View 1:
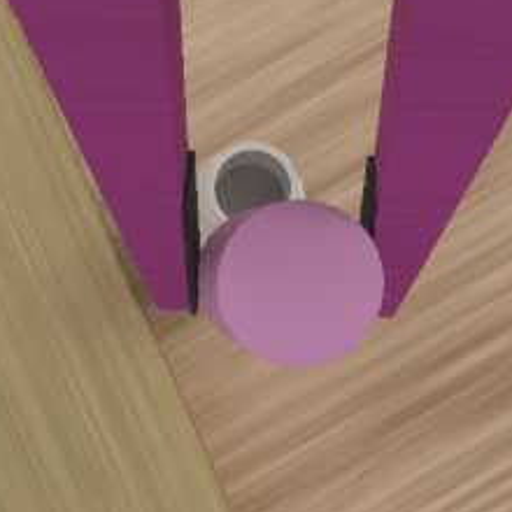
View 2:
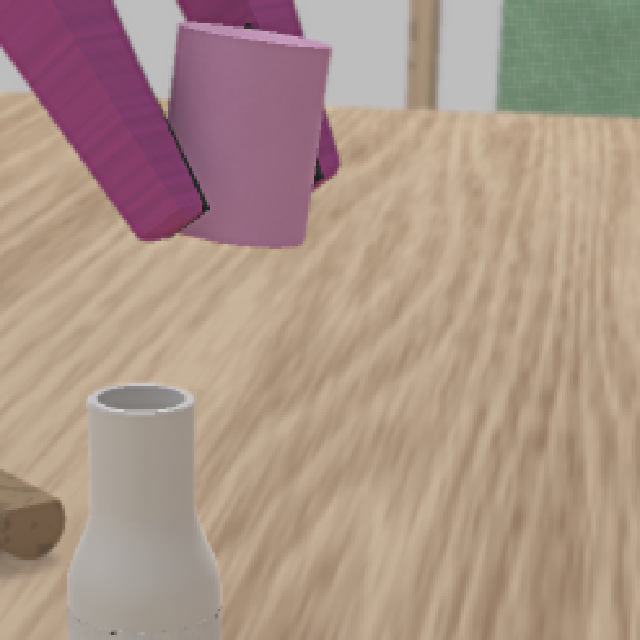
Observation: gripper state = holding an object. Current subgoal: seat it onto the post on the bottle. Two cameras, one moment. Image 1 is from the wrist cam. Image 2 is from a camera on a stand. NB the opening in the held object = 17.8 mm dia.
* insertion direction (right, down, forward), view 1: [-0.05, 0.02, 1.00]
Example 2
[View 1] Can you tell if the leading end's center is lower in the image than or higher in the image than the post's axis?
lower
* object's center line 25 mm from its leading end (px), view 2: (254, 44)
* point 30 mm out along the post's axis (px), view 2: (138, 193)
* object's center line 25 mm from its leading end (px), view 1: (299, 283)
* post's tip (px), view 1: (252, 188)
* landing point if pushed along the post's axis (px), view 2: (229, 419)
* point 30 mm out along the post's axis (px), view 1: (261, 162)
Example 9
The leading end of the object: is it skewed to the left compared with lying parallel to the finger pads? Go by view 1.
yes
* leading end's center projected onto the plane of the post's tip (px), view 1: (257, 285)
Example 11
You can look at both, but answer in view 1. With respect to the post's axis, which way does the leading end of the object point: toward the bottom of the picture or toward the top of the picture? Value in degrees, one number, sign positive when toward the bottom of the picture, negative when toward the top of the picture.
-4
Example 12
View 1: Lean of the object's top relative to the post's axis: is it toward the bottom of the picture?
yes
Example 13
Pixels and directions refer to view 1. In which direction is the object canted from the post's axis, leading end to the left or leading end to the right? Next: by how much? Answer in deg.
left, 6°
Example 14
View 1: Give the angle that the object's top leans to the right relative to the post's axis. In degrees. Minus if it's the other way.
6
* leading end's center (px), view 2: (230, 231)
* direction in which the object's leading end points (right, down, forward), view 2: [-0.14, 0.93, 0.35]
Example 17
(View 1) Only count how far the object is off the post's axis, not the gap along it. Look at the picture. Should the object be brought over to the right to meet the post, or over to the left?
left
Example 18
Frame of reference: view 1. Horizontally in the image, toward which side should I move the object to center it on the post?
The left.
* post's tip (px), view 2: (141, 398)
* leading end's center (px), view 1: (266, 278)
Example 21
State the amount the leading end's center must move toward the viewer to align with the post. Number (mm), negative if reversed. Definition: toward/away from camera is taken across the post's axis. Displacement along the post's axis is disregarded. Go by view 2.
-10.6
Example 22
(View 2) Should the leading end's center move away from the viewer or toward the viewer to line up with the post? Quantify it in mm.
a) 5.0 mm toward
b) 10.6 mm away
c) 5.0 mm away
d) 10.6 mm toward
b
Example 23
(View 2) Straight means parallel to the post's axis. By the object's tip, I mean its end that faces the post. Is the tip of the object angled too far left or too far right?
Too far left
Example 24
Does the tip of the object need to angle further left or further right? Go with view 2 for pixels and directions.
Further right
